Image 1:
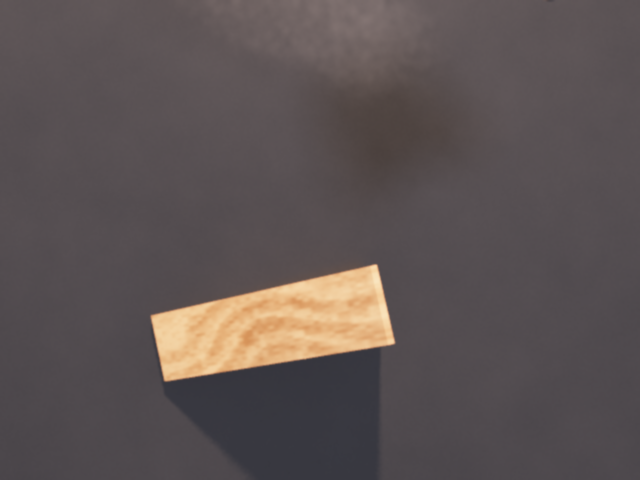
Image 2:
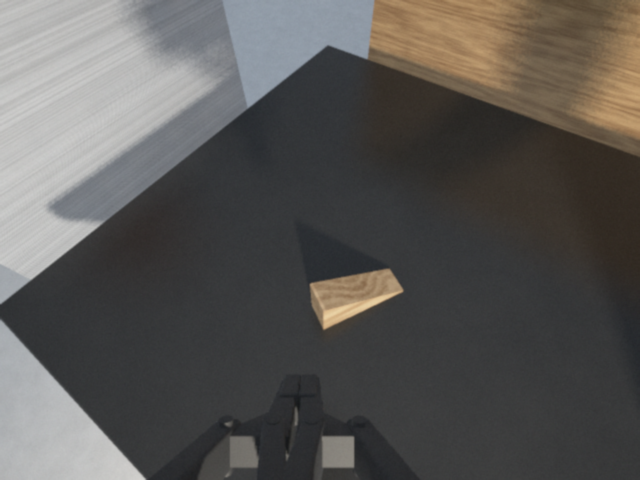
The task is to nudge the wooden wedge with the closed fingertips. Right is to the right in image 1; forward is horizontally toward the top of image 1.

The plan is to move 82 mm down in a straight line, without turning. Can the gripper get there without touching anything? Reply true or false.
true
